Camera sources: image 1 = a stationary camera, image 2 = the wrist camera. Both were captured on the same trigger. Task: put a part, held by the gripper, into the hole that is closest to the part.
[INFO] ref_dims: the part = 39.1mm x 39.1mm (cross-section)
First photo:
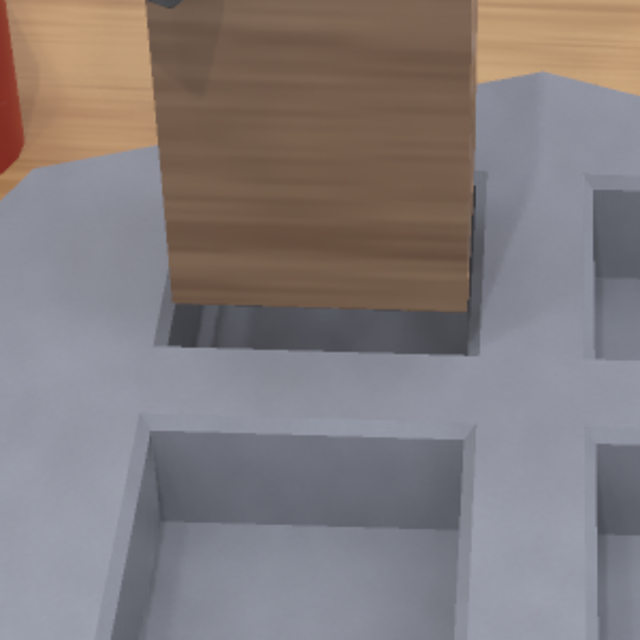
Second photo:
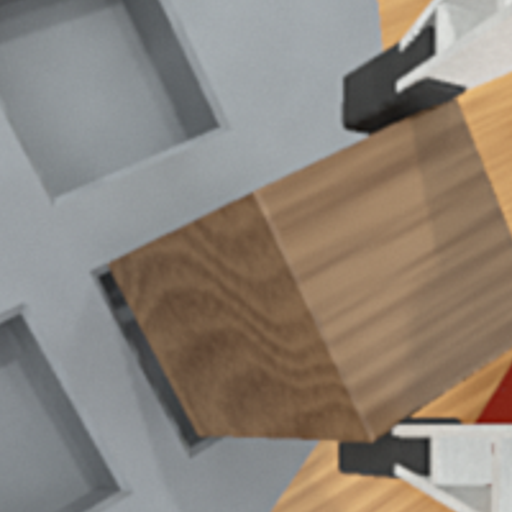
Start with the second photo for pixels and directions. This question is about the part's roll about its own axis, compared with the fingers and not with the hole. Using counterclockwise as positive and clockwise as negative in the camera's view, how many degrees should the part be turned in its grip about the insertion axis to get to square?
-30.0°
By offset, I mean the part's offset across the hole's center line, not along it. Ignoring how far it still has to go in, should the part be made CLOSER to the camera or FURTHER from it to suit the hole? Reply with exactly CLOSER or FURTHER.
FURTHER
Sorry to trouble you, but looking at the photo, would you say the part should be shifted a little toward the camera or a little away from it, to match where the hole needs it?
away
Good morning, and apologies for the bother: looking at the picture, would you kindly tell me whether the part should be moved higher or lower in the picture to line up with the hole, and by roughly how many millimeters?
Lower, by 2.1 mm
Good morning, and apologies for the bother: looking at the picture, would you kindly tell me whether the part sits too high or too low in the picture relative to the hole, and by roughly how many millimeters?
Too high, by 2.1 mm
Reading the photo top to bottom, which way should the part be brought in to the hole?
Toward the bottom
